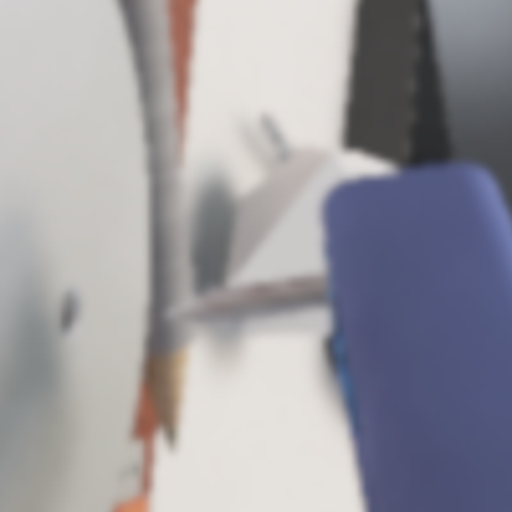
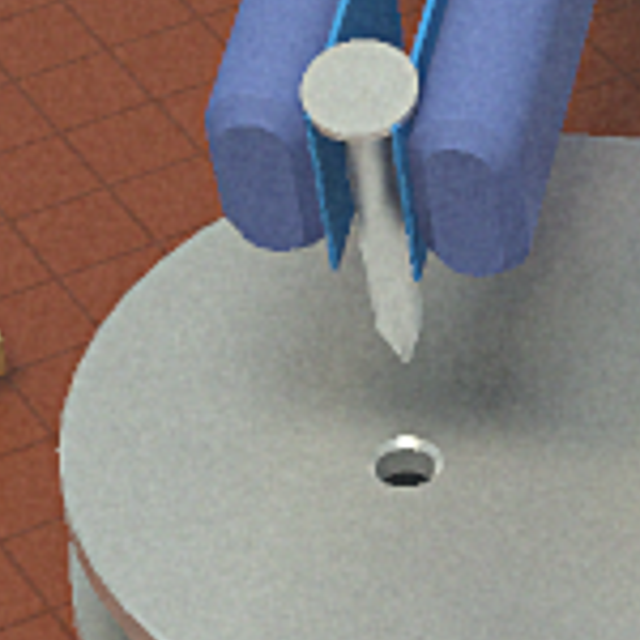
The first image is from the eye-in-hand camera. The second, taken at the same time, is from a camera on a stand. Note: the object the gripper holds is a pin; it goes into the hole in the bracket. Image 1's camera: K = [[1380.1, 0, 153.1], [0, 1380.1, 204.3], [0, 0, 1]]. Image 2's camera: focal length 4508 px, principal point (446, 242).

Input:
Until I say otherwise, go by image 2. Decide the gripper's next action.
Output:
Swing the pin's tail end 4° right and 18° away from the camera, pivoting on its tip. Then guide it straight in.
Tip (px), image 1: (165, 315)
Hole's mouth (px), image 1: (72, 313)
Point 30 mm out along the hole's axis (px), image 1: (328, 326)
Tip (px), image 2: (406, 359)
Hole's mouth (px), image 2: (405, 462)
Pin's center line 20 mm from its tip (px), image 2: (383, 224)
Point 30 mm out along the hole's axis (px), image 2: (394, 182)
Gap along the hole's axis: 11 mm
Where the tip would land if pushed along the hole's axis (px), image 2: (410, 462)
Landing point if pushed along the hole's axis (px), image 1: (71, 310)
